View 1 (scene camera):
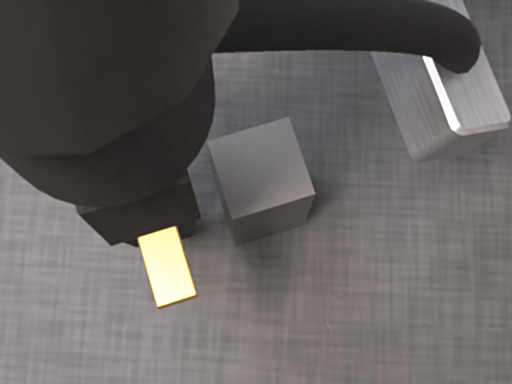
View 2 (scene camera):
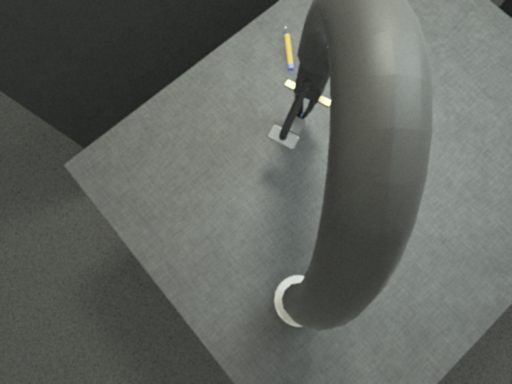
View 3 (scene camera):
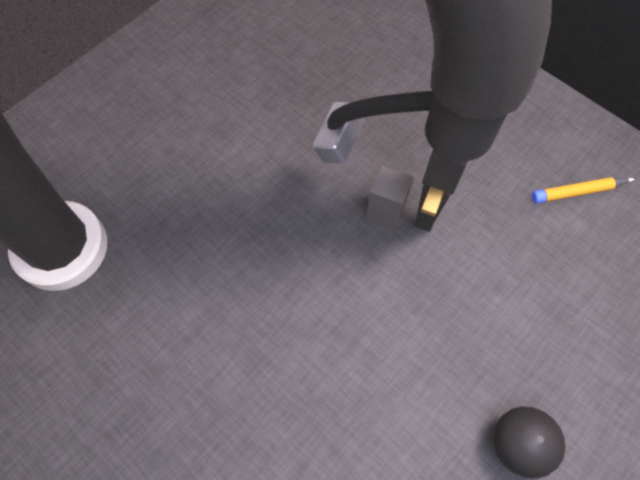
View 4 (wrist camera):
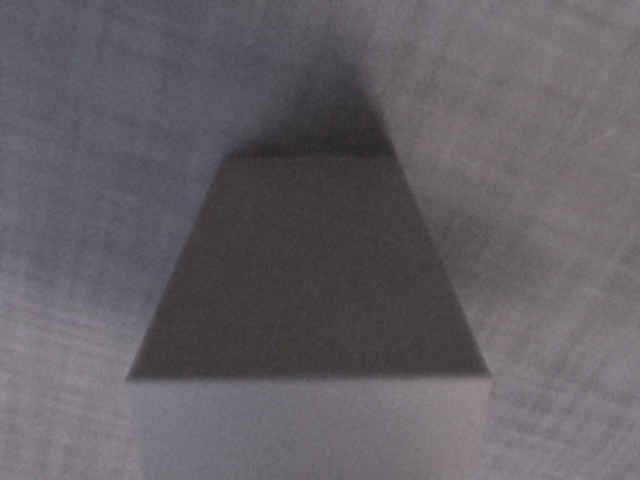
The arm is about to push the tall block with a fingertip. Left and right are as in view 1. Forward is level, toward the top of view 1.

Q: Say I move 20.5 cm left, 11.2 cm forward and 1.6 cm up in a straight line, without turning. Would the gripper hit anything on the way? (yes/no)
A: yes
